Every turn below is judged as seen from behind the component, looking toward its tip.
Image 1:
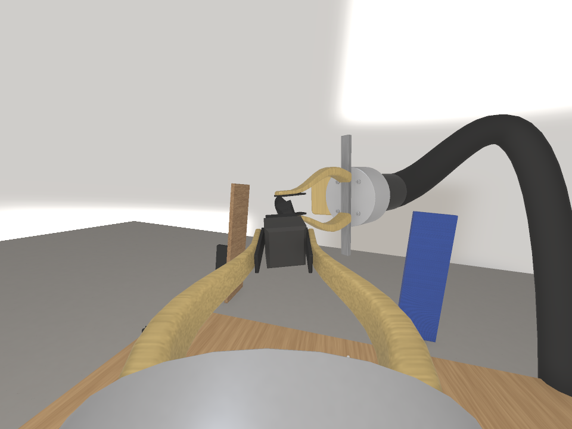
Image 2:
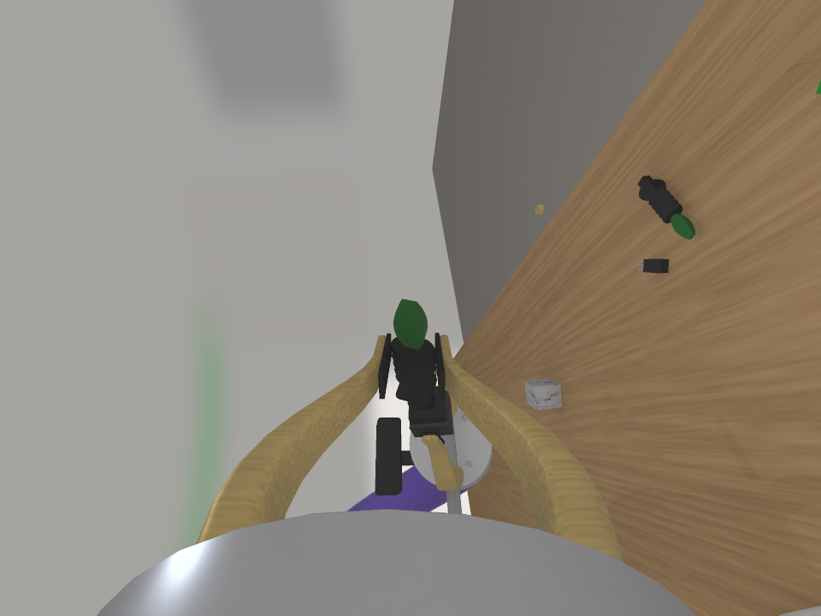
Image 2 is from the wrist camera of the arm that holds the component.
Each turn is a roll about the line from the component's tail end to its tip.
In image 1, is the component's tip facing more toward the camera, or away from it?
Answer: toward
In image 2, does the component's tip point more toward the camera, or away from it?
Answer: away
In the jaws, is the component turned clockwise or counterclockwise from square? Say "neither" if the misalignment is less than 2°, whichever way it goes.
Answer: clockwise
